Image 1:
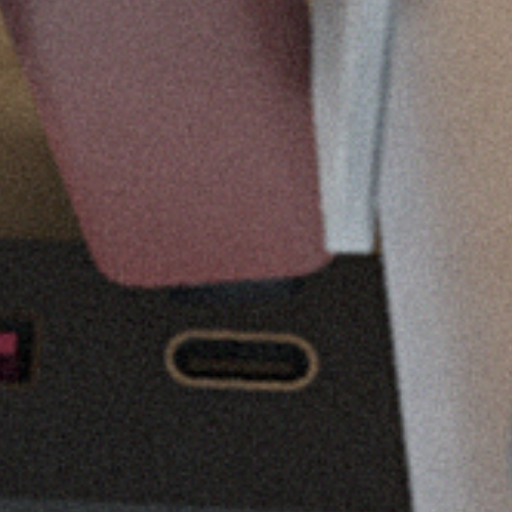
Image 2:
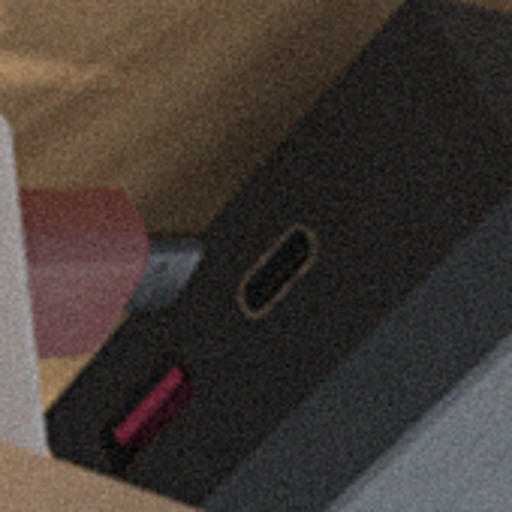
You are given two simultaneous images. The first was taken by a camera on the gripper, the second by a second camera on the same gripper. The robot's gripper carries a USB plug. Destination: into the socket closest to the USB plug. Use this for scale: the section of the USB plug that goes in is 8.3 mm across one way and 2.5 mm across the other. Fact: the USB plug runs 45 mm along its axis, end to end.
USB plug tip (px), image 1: (237, 287)
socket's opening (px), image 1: (241, 360)
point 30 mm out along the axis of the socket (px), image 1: (269, 95)
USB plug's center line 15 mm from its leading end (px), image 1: (197, 149)
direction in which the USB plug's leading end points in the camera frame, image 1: [0.18, 0.60, 0.78]
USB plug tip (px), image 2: (181, 270)
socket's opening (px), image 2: (277, 271)
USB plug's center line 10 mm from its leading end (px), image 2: (71, 273)
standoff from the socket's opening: 10.0 mm
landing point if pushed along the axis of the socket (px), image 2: (273, 280)
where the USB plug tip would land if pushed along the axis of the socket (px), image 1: (229, 365)
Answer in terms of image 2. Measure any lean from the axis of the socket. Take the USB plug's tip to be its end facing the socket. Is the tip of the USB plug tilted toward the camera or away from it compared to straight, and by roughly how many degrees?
Toward the camera, 8.5°
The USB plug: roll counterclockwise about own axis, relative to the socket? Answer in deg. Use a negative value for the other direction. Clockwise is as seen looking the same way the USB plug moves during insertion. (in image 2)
1.2
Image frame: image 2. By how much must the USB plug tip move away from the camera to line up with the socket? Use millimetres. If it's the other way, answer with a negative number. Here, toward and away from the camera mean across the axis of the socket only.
-0.3
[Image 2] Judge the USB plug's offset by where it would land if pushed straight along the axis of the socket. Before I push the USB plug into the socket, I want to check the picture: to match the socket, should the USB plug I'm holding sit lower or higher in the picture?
higher
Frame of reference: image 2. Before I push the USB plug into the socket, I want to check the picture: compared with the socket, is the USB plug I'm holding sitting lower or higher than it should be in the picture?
lower
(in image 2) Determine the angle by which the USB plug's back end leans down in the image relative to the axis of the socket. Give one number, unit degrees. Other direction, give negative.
7.1
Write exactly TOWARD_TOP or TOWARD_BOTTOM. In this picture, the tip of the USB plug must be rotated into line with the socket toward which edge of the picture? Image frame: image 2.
TOWARD_BOTTOM
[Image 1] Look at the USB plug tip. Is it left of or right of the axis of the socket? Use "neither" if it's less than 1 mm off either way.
neither
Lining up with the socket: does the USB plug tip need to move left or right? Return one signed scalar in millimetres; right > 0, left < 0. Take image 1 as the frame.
0.7
